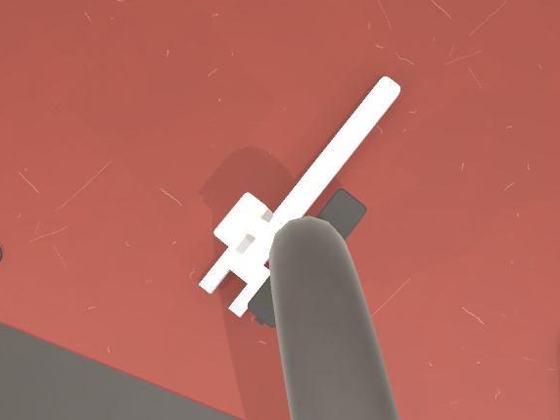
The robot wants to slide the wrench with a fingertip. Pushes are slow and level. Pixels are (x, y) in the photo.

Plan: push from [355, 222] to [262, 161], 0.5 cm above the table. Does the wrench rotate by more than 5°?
Yes
